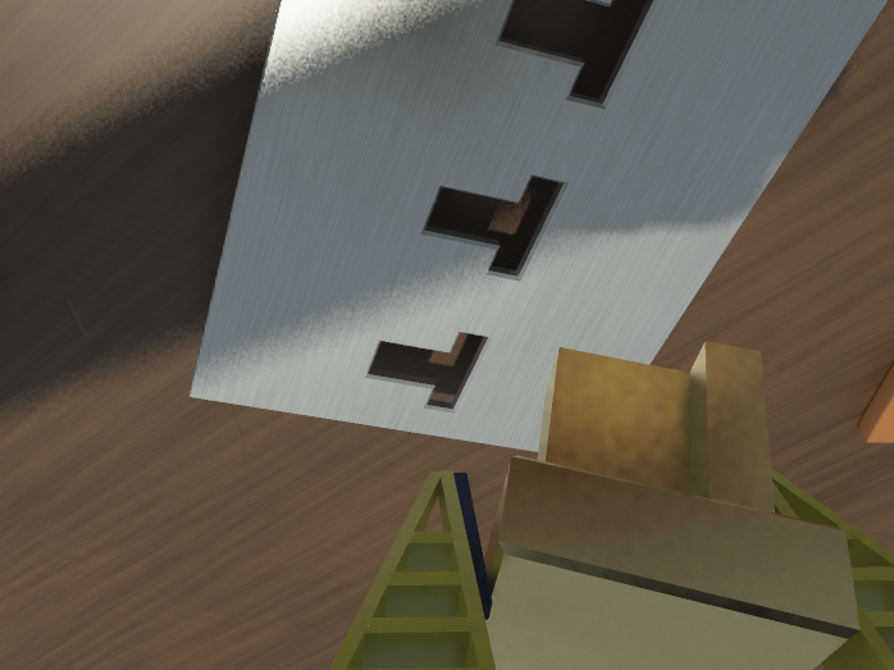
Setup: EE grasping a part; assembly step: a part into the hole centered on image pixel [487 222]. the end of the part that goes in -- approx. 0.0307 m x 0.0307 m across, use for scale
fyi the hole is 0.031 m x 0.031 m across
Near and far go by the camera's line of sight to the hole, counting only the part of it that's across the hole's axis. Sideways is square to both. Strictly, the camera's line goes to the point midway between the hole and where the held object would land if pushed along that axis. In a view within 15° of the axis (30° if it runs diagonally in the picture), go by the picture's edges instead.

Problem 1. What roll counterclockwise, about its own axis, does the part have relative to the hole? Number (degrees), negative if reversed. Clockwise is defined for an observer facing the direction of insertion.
14.7

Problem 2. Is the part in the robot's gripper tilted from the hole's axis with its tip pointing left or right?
Right

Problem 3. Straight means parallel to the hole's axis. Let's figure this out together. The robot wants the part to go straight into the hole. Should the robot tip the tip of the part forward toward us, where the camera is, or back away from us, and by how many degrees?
Back away from us, 1.7 degrees.

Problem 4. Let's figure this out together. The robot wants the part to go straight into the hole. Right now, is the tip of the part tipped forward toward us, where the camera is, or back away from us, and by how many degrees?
Forward toward us, 1.7 degrees.

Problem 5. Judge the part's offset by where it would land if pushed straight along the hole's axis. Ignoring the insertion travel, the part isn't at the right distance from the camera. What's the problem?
It's too close to the camera.

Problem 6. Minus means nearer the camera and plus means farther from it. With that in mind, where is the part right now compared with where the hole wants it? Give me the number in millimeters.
-10.9 mm

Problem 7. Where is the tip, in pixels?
(639, 387)

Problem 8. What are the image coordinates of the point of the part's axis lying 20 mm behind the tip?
(635, 484)

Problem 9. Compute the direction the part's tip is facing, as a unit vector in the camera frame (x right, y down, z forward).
[0.27, -0.71, 0.65]

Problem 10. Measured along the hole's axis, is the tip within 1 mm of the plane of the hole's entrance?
No

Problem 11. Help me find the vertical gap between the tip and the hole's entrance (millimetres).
81.4

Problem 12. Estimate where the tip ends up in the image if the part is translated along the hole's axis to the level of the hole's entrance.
(533, 166)
